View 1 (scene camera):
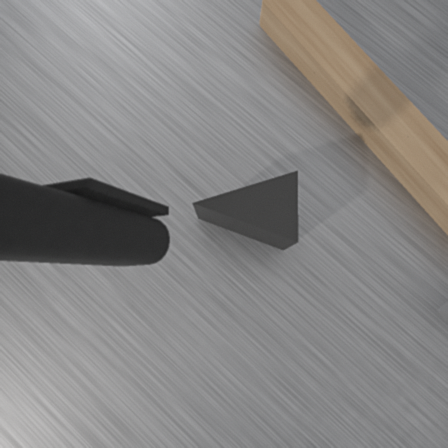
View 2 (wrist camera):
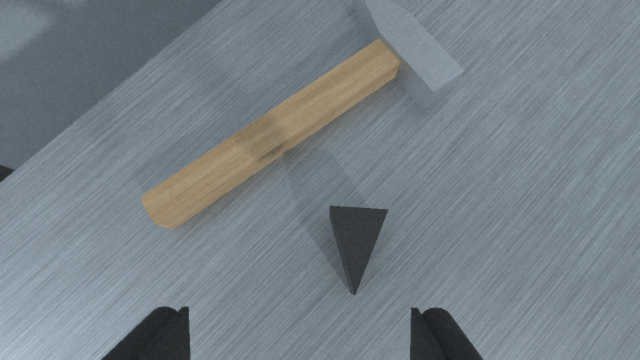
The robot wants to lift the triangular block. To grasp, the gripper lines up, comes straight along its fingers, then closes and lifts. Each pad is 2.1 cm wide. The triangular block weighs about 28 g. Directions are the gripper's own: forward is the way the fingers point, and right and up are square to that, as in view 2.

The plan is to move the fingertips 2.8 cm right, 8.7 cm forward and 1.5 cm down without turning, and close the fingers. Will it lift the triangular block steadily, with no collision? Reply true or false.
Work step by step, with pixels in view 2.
Open fingertips: [292, 285] and [425, 285]
Their height above the table: 1.4 cm
Way in: clear.
The fingers overlap it by 2.6 cm from their tips.
Width at the pads: 0.8 cm
Once gripped, the pads press on it about 20° from head-on.
Weight: about 28 g
Center of mass: [355, 239]
The pads can hold that.
Answer: true
